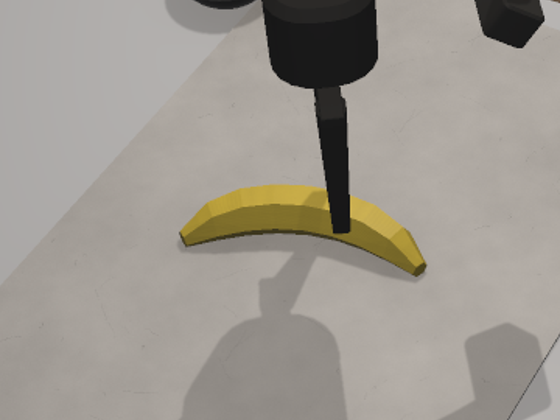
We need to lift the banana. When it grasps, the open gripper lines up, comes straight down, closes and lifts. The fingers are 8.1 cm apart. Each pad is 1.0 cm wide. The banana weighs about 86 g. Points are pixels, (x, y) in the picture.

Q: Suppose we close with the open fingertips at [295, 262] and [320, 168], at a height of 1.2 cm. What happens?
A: It's held firmly, and lifts cleanly.
